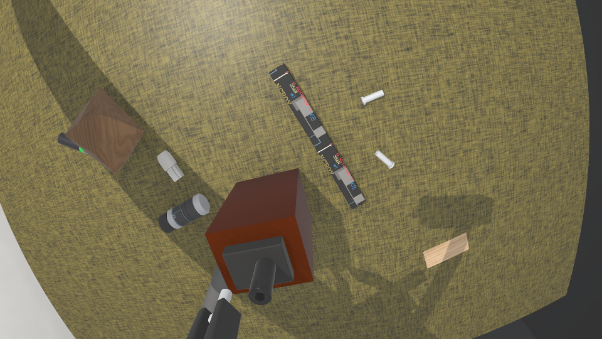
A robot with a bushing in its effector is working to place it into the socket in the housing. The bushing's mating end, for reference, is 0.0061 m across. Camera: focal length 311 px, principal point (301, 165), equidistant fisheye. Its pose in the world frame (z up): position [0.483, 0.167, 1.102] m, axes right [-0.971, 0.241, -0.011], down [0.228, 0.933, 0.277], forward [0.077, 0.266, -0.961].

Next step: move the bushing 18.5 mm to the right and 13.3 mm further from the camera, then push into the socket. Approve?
Yes. It's already straight, so go ahead.
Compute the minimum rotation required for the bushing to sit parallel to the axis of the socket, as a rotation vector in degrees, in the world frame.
[0, 0, 0]
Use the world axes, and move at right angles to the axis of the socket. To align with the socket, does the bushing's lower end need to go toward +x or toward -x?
-x
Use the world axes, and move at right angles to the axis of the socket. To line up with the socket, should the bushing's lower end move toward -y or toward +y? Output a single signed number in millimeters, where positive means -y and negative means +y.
-20.8
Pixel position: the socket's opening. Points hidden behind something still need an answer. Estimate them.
(259, 297)
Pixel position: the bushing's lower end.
(226, 293)
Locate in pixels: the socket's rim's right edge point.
(265, 298)
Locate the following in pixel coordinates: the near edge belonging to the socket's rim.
(261, 292)
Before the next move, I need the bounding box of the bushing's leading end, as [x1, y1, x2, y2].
[220, 288, 232, 297]
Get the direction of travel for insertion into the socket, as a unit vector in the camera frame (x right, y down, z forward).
[0.01, -0.28, 0.96]
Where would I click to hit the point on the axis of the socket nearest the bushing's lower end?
(255, 319)
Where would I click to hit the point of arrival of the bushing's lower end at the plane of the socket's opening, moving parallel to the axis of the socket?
(233, 272)
